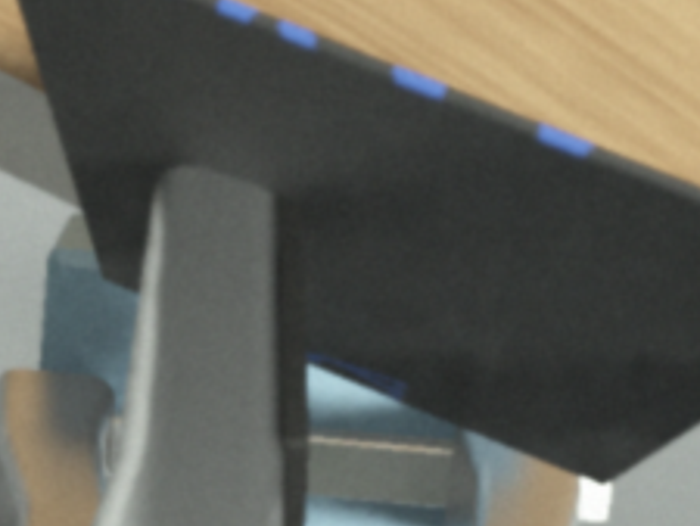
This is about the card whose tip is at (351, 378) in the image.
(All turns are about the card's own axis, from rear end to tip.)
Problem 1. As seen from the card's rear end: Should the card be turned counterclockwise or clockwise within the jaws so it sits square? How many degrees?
counterclockwise, 23 degrees
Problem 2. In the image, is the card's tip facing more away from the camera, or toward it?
away
